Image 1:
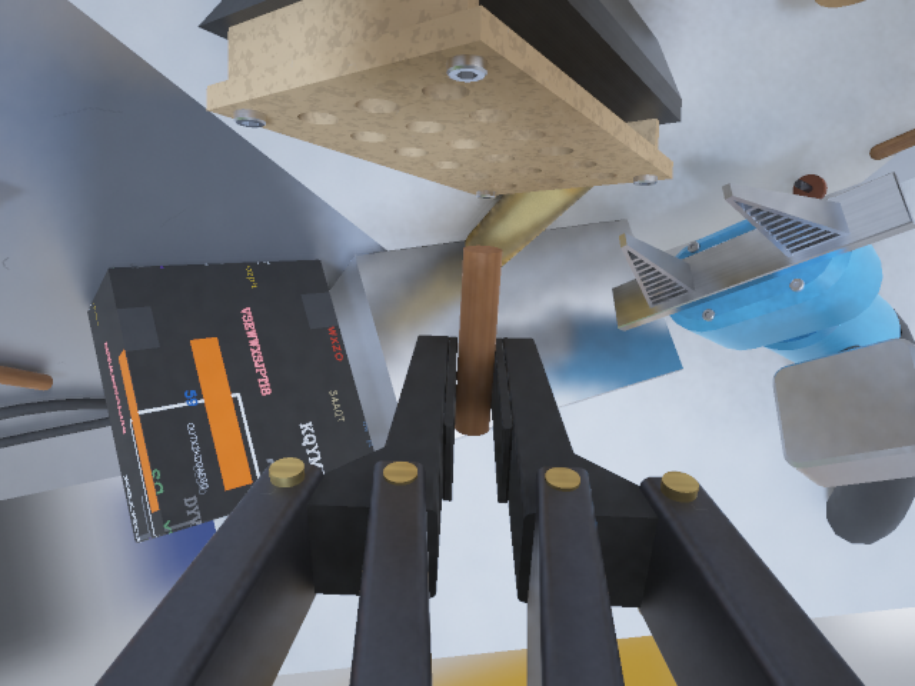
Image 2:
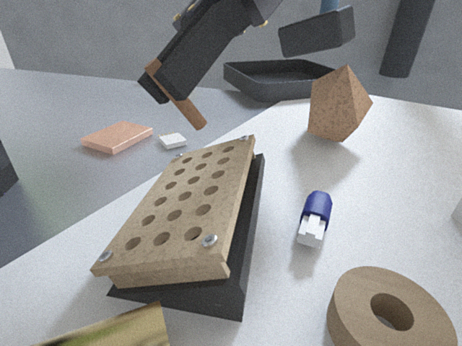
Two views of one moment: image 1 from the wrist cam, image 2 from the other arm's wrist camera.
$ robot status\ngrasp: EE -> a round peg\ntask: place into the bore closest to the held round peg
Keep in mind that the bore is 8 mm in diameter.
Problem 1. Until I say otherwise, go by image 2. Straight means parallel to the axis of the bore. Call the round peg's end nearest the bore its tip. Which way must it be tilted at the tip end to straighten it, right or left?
left
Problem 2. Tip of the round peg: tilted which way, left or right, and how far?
14° to the right
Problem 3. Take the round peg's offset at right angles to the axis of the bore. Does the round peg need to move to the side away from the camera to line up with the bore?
Yes
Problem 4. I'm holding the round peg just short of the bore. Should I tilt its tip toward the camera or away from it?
Toward the camera.
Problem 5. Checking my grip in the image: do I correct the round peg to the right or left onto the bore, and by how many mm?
Right, 3.2 mm
